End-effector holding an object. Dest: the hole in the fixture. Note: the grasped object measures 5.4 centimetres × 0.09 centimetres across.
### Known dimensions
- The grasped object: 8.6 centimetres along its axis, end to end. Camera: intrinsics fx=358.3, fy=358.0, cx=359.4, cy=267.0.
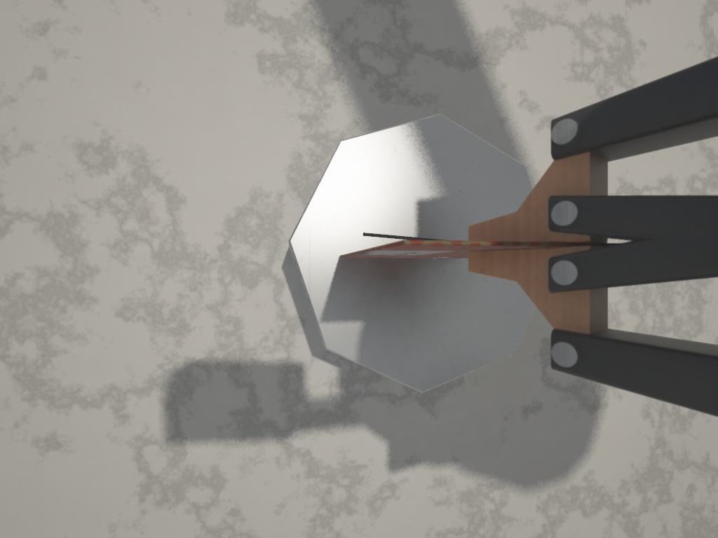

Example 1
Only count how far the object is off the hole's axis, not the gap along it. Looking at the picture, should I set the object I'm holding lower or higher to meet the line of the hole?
higher

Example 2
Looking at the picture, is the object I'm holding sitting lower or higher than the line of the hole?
lower

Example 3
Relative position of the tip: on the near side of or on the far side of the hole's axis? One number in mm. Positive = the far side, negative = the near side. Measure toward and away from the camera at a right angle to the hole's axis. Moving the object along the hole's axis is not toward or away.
-11.3

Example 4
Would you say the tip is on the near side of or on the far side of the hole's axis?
near side

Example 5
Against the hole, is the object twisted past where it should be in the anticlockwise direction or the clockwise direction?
anticlockwise

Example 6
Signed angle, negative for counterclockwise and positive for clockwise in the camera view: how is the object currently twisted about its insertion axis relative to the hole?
-4°

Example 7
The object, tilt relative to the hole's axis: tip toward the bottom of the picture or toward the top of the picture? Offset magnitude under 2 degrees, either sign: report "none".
none

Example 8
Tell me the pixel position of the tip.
(402, 257)

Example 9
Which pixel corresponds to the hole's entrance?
(424, 239)

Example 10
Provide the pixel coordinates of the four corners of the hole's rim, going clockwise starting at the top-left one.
(365, 232), (479, 243), (479, 246), (365, 236)

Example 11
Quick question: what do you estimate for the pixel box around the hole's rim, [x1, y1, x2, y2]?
[365, 232, 479, 246]

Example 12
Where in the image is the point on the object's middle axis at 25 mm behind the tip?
(423, 255)

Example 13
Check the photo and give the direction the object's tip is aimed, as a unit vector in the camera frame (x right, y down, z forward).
[-0.19, 0.00, 0.98]

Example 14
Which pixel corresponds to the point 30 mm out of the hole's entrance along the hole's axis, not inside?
(455, 233)

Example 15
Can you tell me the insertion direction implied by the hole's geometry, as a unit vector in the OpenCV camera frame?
[-0.19, 0.00, 0.98]

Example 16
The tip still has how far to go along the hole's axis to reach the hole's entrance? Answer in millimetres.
1.1 mm

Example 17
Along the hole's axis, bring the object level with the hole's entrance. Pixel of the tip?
(401, 257)

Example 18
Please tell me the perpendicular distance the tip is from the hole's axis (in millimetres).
12.8 mm
